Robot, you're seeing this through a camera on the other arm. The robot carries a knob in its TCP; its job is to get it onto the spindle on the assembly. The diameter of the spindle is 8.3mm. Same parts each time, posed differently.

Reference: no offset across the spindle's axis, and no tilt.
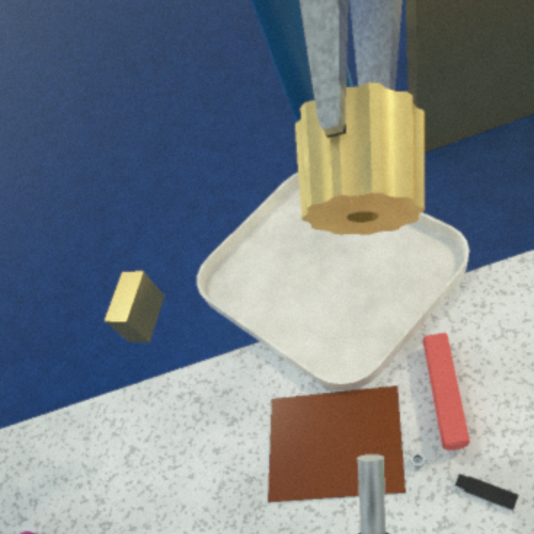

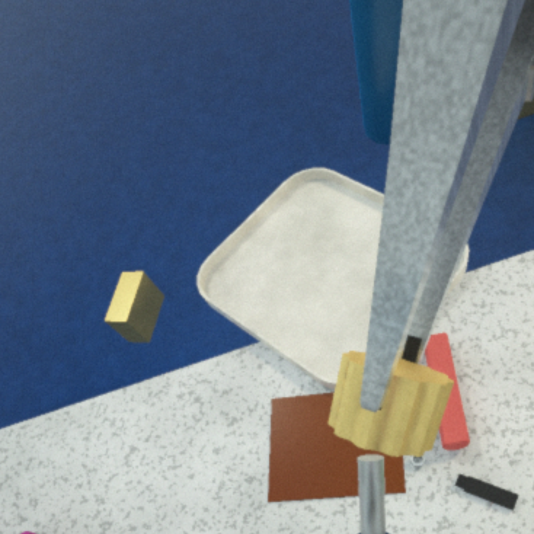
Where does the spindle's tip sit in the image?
(370, 457)

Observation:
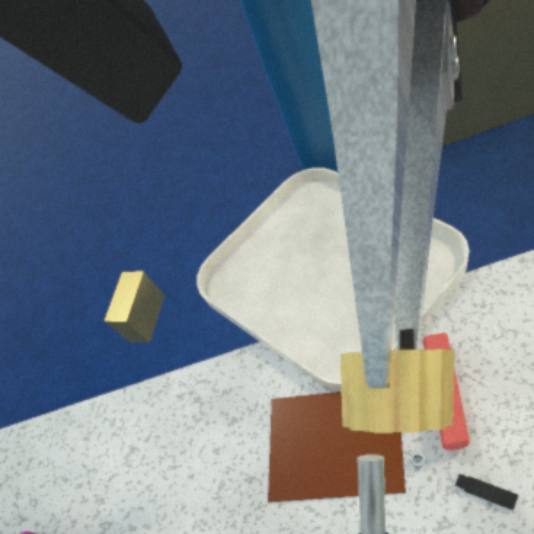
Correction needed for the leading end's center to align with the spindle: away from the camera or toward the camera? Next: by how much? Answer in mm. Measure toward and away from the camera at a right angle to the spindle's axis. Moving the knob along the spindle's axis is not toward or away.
away, 1.3 mm
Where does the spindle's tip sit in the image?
(370, 457)

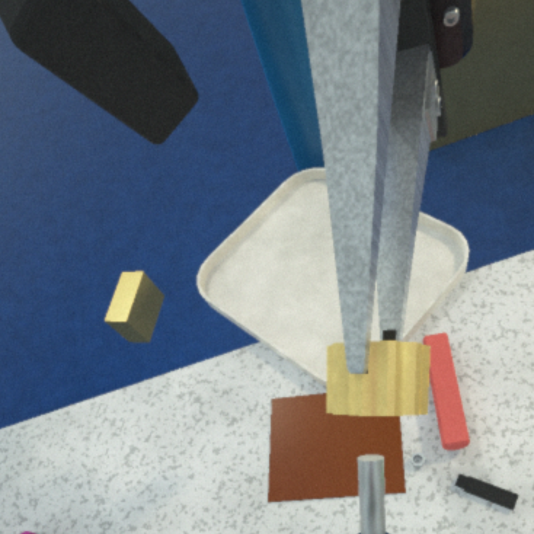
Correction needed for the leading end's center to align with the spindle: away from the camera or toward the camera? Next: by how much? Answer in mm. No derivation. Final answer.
toward, 9.3 mm
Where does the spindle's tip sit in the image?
(370, 457)

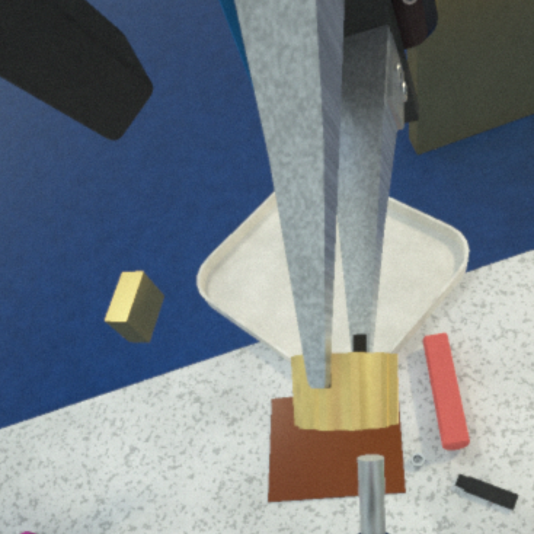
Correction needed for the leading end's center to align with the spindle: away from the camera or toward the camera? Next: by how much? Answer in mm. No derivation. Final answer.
toward, 4.8 mm
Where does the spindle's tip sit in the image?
(370, 457)

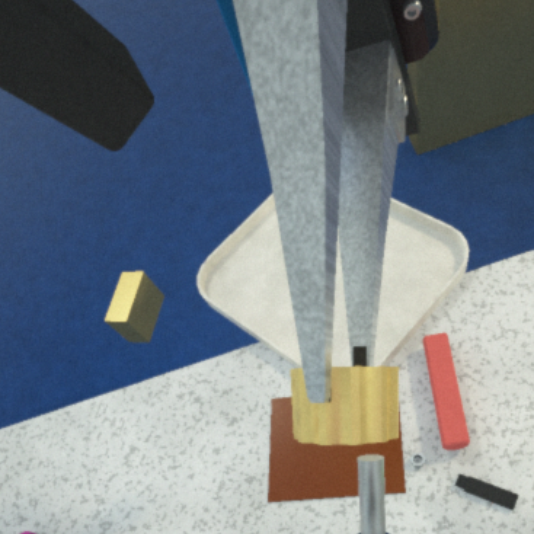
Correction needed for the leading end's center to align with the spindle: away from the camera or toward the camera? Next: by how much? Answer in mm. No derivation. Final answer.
toward, 2.1 mm
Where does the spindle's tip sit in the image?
(370, 457)

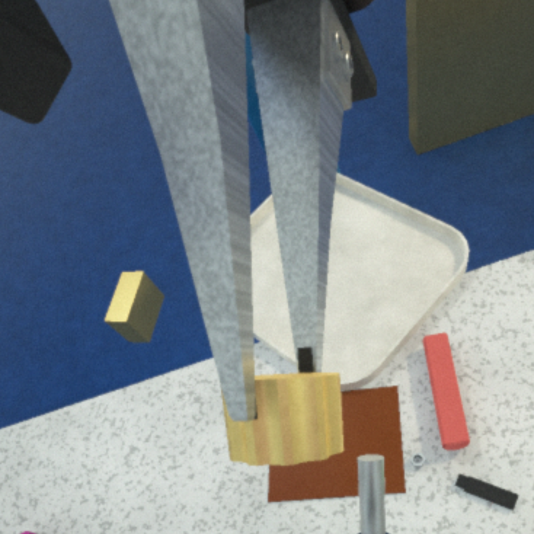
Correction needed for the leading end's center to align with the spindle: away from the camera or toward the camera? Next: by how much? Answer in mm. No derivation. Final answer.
away, 7.5 mm
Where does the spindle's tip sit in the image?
(370, 457)

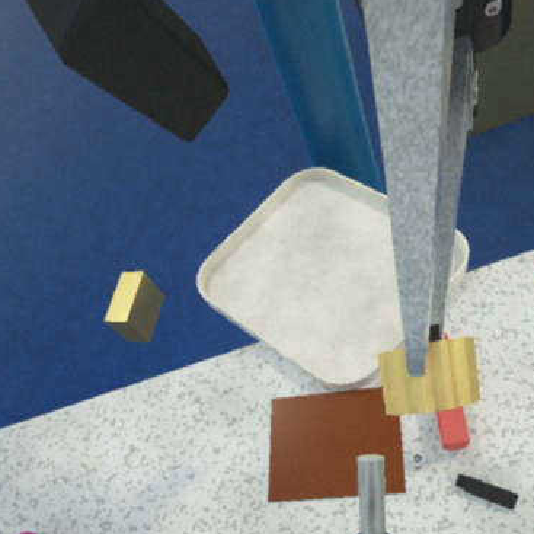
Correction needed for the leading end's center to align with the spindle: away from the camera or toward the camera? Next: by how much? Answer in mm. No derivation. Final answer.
toward, 22.2 mm
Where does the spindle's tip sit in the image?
(370, 457)
